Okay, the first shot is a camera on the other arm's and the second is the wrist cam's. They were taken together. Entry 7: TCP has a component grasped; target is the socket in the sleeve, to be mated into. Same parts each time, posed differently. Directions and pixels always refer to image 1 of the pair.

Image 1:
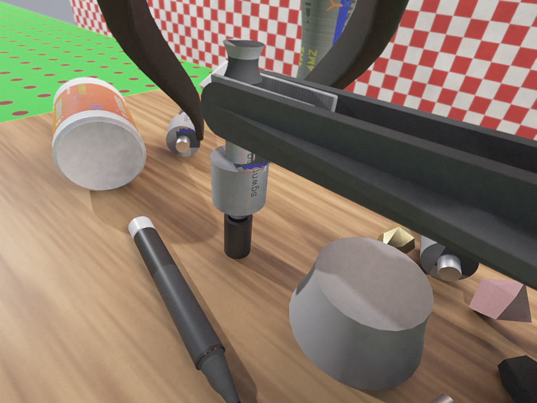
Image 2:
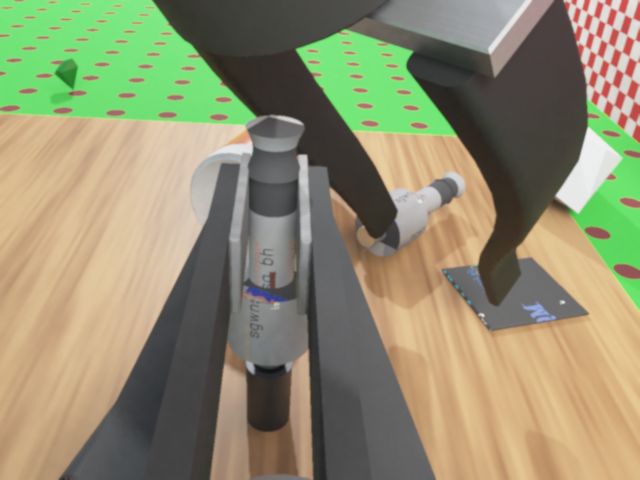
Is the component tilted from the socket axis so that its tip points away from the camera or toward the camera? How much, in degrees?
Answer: 0°
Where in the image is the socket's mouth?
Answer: (238, 215)
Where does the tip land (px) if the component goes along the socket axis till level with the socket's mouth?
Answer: (238, 215)
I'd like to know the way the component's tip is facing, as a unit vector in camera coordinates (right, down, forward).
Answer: [-0.08, 0.80, 0.60]

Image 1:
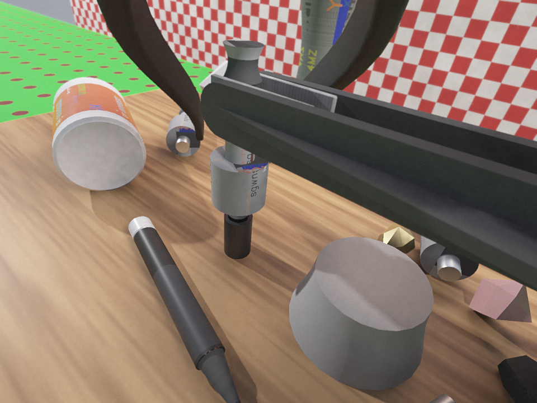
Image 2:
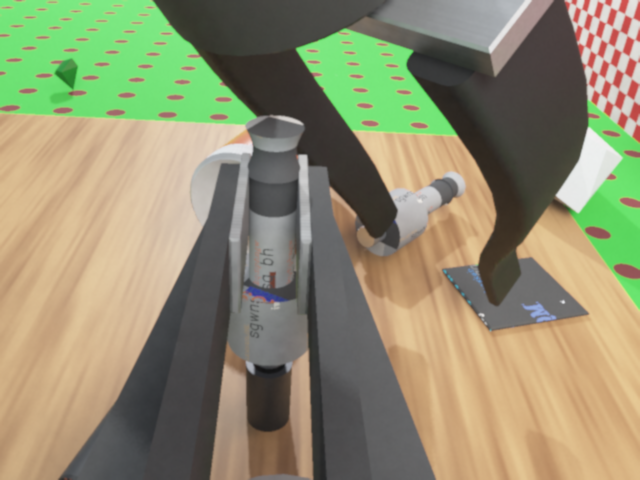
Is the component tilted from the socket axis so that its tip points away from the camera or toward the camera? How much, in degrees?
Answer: 0°
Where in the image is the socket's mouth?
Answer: (238, 215)
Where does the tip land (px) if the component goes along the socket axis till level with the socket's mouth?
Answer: (238, 215)
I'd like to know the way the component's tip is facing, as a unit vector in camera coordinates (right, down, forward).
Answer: [-0.08, 0.80, 0.60]

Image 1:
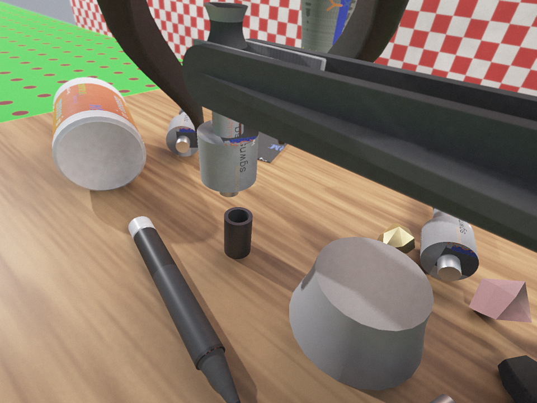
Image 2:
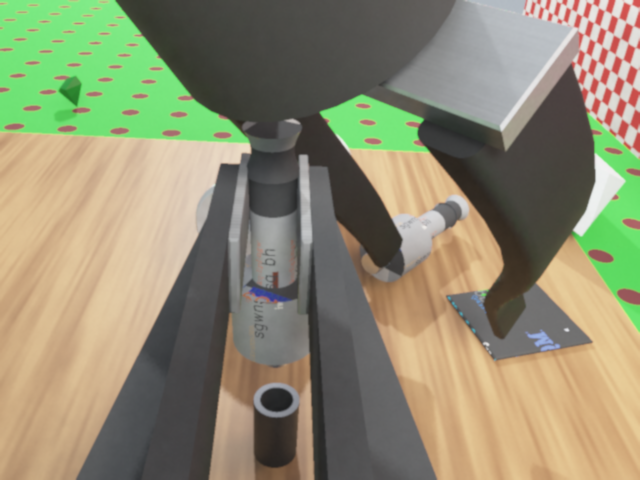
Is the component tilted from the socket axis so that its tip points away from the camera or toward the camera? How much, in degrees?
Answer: away, 2°
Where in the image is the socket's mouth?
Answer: (238, 215)
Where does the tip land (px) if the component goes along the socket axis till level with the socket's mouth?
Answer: (228, 211)
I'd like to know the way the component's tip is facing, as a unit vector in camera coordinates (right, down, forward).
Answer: [-0.07, 0.78, 0.62]

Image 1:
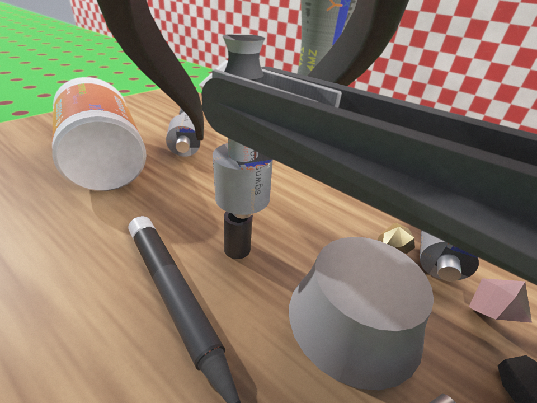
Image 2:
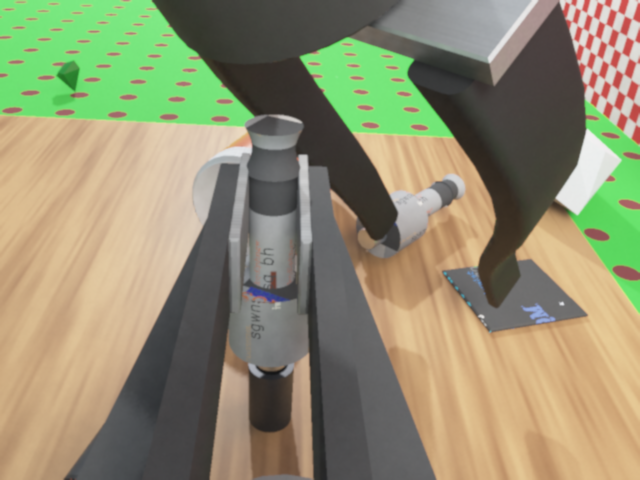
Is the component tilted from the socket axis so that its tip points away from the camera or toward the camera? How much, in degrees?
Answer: 0°
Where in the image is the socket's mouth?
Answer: (238, 215)
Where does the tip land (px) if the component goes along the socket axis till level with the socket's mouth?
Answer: (242, 218)
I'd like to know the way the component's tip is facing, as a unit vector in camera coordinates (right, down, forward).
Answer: [-0.06, 0.80, 0.59]

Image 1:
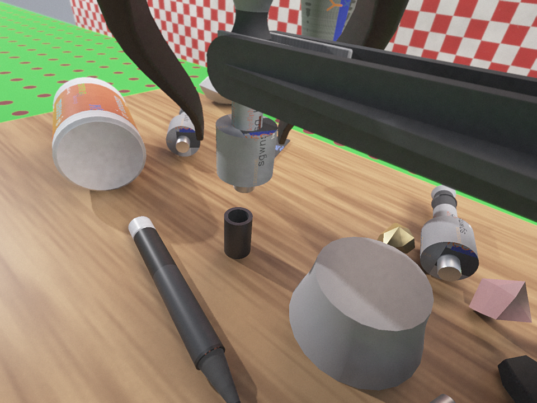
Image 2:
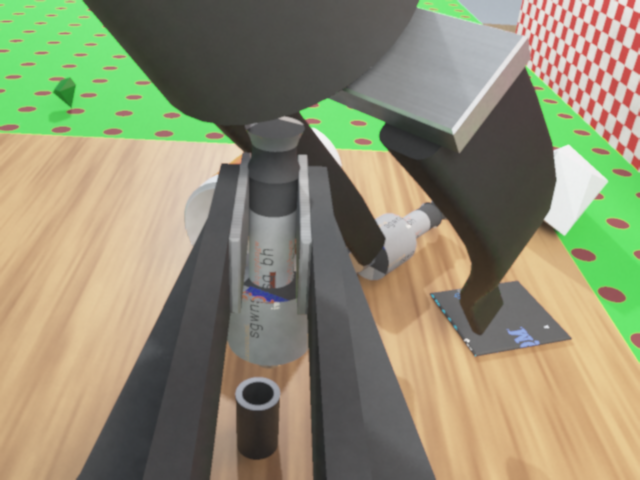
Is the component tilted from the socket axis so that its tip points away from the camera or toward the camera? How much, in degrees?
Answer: 0°
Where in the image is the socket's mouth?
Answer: (238, 215)
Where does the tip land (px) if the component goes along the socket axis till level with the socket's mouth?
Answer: (243, 212)
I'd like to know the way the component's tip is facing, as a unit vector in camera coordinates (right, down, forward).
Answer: [-0.08, 0.80, 0.60]

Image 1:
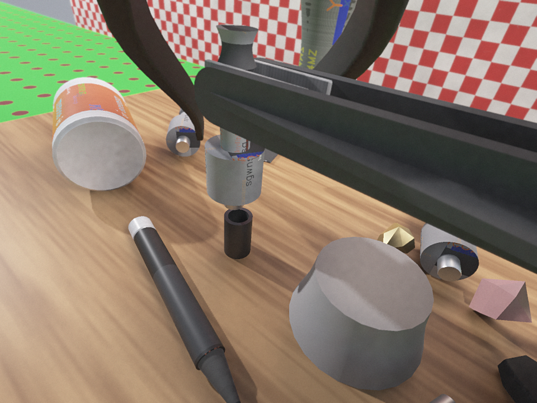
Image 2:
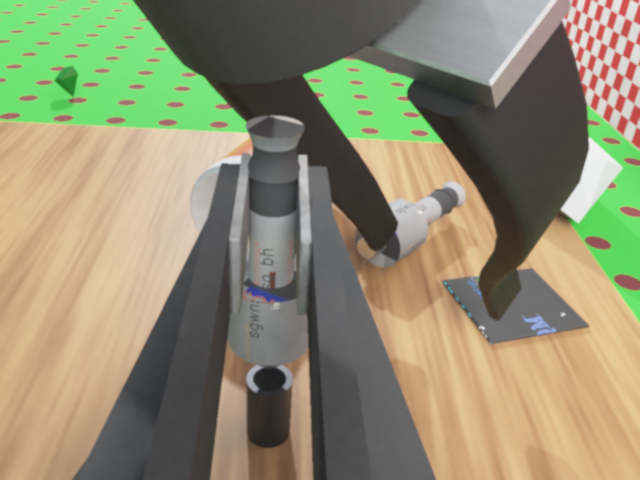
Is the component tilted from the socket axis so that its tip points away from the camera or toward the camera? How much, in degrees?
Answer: 0°
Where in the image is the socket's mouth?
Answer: (238, 215)
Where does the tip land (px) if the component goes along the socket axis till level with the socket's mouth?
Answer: (233, 213)
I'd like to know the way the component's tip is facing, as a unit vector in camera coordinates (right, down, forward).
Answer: [-0.08, 0.80, 0.60]
